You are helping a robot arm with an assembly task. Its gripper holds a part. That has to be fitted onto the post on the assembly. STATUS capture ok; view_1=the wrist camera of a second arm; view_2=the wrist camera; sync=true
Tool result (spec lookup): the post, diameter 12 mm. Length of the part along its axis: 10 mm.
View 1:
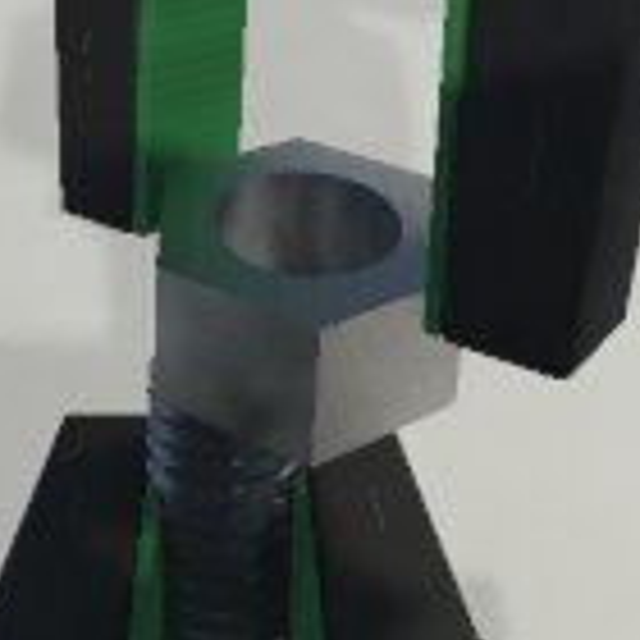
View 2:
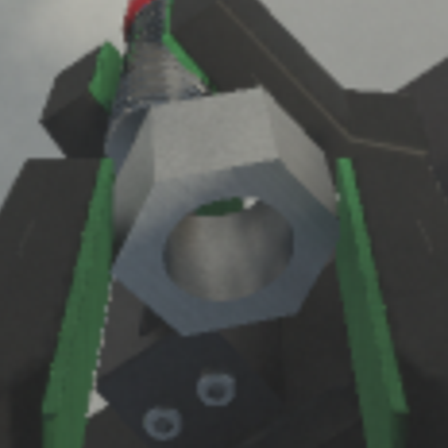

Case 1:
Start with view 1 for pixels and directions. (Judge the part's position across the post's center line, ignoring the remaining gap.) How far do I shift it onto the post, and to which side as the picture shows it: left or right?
5.1 mm to the left

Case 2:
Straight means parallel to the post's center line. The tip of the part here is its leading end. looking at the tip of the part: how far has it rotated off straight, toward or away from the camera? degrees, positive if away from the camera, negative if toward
+9°

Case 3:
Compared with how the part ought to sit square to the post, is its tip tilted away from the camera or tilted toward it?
Away from the camera

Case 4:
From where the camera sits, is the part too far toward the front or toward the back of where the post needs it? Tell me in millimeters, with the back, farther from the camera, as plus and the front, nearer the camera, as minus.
-3.5 mm

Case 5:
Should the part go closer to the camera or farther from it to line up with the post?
Farther

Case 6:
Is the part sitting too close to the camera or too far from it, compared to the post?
Too close

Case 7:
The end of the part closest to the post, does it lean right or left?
It leans left.

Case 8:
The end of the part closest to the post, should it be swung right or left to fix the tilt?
It should be swung right.
